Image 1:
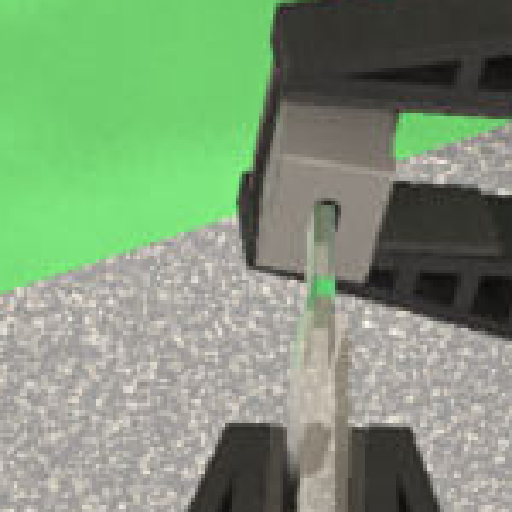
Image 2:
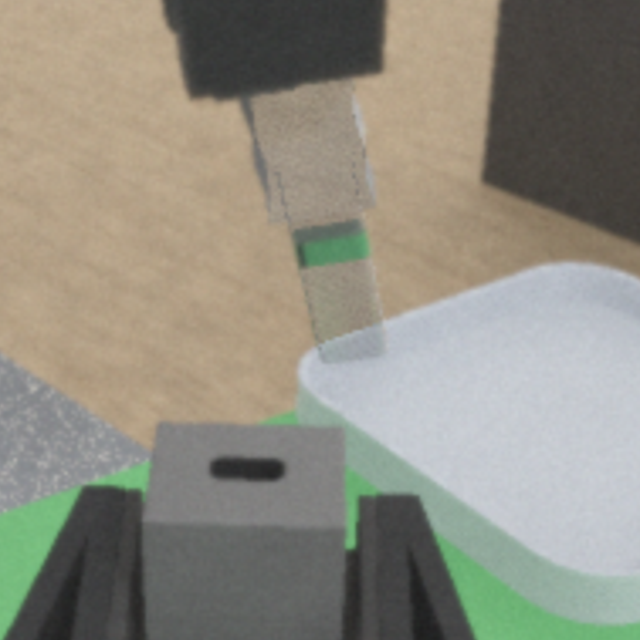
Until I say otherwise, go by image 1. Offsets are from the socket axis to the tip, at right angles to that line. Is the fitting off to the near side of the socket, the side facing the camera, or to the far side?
near
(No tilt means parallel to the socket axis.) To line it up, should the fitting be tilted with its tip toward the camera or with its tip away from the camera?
Tilt it 12° with its tip away from the camera.
